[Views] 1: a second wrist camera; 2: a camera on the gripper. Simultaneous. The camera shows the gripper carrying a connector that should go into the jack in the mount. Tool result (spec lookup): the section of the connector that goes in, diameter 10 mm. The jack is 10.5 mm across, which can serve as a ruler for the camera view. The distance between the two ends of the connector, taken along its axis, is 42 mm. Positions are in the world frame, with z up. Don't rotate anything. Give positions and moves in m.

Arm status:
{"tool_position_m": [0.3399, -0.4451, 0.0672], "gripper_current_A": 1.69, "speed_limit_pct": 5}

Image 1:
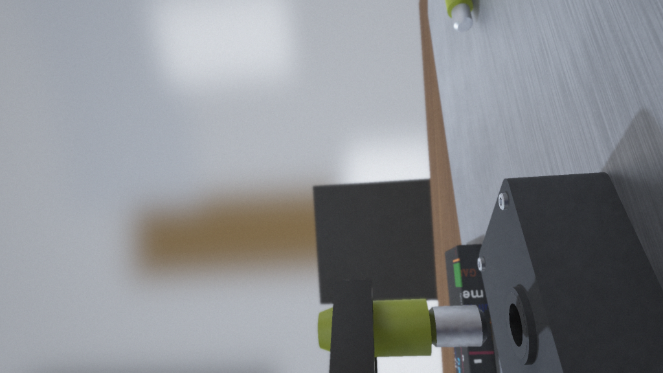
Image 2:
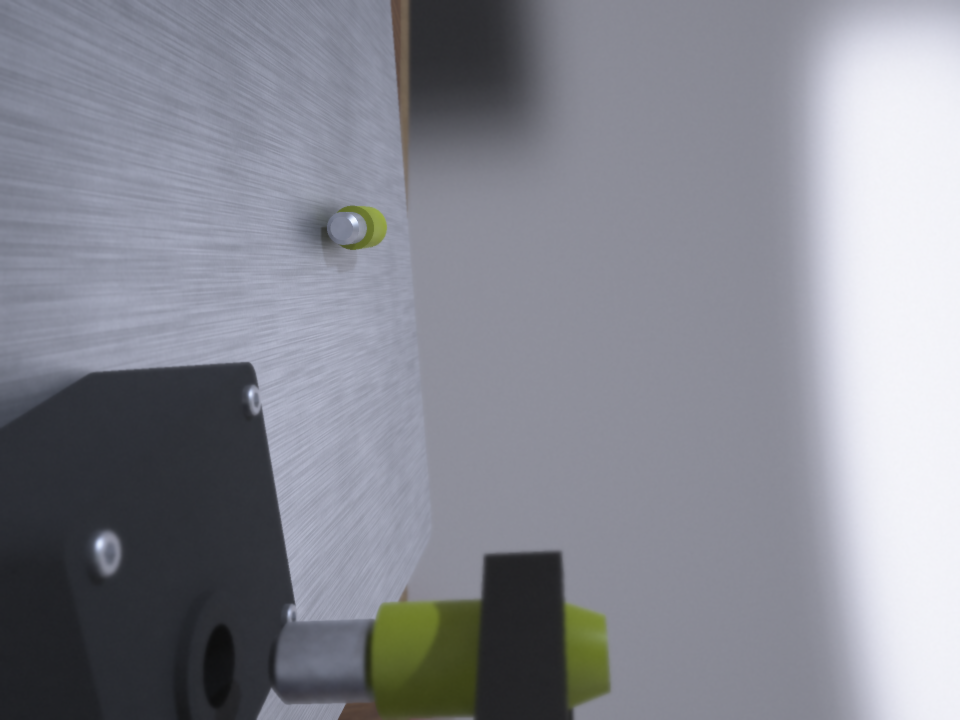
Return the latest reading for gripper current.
1.69 A
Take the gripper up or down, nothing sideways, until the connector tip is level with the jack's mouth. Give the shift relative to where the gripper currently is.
[0.0000, 0.0000, -0.0078]
